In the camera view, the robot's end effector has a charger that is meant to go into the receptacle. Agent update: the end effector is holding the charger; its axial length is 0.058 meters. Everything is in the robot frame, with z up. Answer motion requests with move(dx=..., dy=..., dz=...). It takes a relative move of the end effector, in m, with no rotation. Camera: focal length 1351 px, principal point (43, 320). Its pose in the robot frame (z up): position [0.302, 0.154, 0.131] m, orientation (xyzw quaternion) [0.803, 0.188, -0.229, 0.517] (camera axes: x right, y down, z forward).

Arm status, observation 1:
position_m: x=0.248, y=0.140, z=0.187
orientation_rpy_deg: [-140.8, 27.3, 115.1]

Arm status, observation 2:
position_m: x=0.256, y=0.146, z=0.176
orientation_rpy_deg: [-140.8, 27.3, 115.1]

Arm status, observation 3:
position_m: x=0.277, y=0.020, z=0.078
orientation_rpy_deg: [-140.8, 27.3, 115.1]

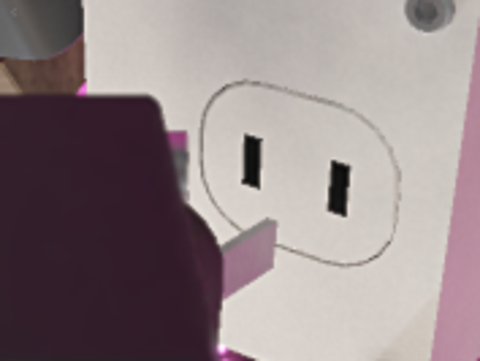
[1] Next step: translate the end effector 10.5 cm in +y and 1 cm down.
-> move(dx=0.000, dy=0.105, dz=-0.010)
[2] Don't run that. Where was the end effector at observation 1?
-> x=0.248, y=0.140, z=0.187
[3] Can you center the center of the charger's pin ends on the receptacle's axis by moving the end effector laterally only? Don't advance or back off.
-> move(dx=0.000, dy=0.000, dz=0.000)
